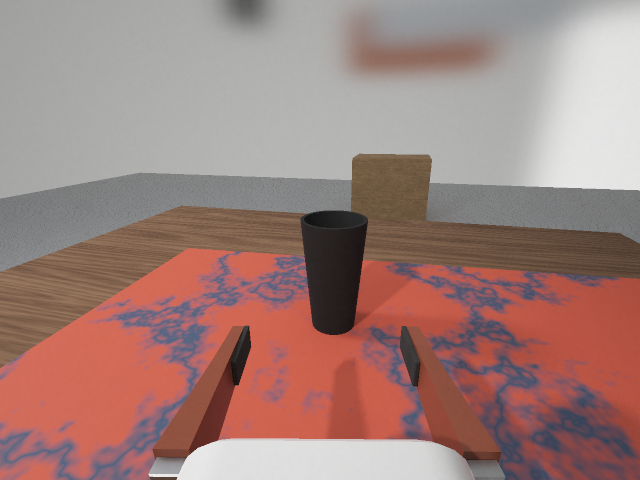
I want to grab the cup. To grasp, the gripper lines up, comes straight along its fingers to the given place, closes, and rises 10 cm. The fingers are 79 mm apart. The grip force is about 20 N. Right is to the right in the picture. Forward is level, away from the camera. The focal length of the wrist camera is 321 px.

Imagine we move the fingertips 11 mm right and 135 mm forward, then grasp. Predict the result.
It's held firmly, and lifts cleanly.
